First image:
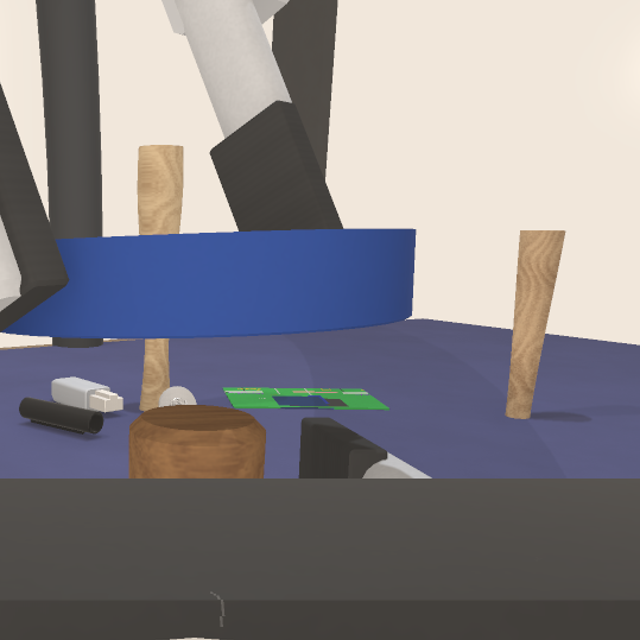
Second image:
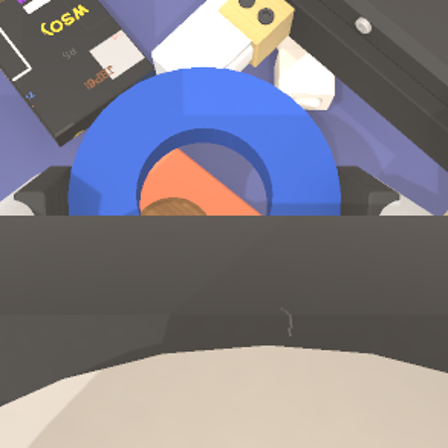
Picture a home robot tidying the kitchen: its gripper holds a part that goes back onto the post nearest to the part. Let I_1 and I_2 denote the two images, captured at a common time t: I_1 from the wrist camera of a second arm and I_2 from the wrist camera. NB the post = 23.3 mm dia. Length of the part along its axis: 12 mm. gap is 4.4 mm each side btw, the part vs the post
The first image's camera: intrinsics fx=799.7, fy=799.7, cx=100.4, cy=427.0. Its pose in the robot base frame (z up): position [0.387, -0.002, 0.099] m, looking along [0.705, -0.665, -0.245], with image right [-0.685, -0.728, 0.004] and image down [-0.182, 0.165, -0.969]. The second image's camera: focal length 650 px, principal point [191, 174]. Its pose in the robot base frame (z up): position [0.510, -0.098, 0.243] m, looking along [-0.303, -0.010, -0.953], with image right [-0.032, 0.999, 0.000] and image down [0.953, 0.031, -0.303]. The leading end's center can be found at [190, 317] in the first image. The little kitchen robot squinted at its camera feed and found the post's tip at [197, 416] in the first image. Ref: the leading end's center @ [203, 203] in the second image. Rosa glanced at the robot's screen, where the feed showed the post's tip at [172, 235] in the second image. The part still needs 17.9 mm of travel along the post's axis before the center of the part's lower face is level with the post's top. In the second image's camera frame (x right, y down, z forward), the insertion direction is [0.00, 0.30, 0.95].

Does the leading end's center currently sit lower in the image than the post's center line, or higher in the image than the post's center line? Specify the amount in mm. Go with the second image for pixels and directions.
4 mm higher
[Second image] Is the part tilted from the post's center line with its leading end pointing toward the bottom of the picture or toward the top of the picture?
Up
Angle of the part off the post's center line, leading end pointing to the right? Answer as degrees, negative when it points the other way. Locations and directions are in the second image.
0
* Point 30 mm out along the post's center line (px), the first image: [203, 236]
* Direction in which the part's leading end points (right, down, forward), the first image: [0.03, 0.98, 0.21]
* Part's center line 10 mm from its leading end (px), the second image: [204, 194]
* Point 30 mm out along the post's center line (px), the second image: [168, 208]
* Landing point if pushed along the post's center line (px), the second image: [202, 220]
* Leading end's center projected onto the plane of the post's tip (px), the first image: [187, 429]
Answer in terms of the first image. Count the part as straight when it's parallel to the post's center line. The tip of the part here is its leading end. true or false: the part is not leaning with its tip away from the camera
true
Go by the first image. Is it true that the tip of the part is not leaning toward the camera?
No
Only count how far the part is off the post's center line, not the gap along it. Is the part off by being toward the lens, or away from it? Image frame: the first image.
Toward the lens, 9 mm.
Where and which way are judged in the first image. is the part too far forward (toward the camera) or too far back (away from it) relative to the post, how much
too far forward, 9 mm
